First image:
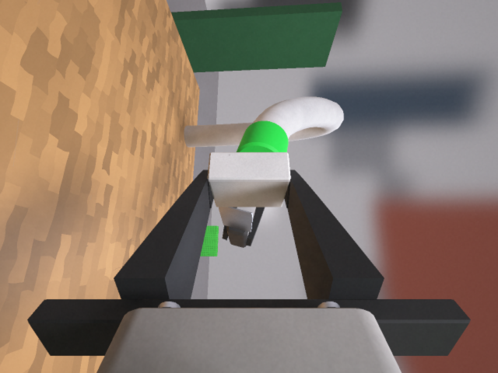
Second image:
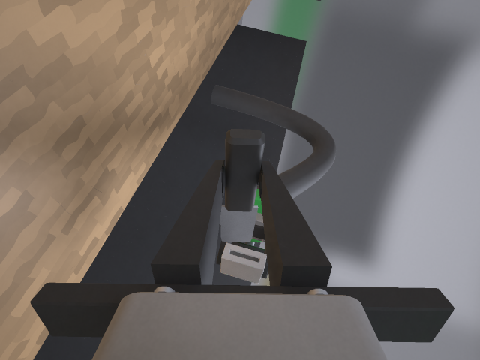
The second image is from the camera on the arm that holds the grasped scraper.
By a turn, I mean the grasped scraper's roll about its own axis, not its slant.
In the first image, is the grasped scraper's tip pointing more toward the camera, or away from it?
toward
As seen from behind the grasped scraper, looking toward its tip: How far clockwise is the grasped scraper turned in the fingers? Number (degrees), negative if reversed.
-1
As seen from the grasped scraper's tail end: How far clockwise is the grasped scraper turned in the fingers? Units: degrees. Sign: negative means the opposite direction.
-1
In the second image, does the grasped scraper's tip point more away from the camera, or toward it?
away
